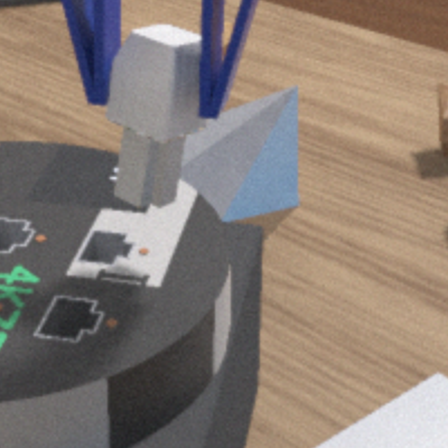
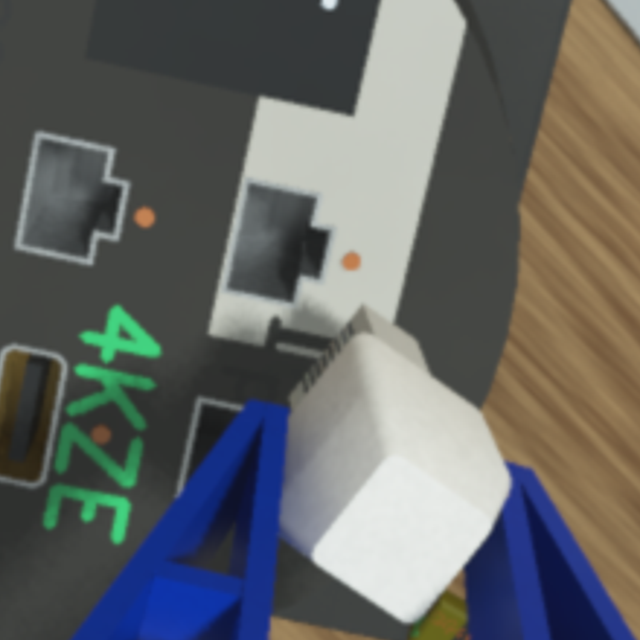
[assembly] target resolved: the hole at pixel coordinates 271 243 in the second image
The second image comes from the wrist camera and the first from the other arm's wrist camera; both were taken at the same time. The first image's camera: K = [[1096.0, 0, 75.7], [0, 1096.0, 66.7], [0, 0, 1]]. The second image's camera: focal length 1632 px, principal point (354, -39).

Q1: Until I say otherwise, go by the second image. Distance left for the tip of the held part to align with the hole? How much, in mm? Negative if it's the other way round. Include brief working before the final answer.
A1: Tip at (352, 367), hole at (271, 243)
Gap along the axis ≈ 15.4 mm
Pushed straight in, it lands at (357, 298)
Its miss has a component of 92.1 px right
Scale that way ≈ 9.48 px/mm
Offset = 92.1 / 9.48 = 9.7 mm
Answer: 9.7

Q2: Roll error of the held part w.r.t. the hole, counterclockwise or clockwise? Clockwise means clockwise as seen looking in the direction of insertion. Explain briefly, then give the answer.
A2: Across its tip, its midline runs from (315, 413) to (389, 320)
Matched to the hole, that would run from (340, 423) to (365, 310)
So it's rolled about 26° clockwise
Answer: clockwise

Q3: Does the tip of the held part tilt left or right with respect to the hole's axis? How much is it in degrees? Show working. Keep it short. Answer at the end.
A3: Tip at (352, 367)
30 mm back along its center line: (397, 521)
If it were straight, that would be at (340, 546)
The difference has a component of 52.5 px right
At about 12.71 px/mm, that's 52.5 / 12.71 = 4.1 mm
Its back end leans asin(4.1 / 30) = 8° that way, so its tip points left
Answer: left, 8°

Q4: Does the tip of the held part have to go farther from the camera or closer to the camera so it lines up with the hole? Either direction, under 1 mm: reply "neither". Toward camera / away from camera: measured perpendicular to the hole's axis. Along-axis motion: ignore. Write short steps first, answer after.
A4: The second image: tip at (352, 367), hole at (271, 243)
The first image: tip at (145, 195), hole at (103, 247)
Let g be the gap along the axis, d the offset away from the second image's camera, and s the offset to the right in the second image
s ≈ 9.7 mm
In the second image it looks 10.1 mm out along the axis: 0.4 g + 0.91 d - 0.06 s = 10.1
In the first image it looks 9.7 mm out along the axis: 0.86 g - 0.5 d - 0.1 s = 9.7
Solving: g = 15.3 mm, d = 5.0 mm
Answer: closer
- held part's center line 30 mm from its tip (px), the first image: (167, 49)
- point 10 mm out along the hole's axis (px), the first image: (101, 204)
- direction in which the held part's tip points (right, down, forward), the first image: [-0.11, 0.94, 0.31]
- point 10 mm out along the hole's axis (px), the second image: (263, 283)
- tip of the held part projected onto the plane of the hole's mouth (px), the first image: (146, 263)
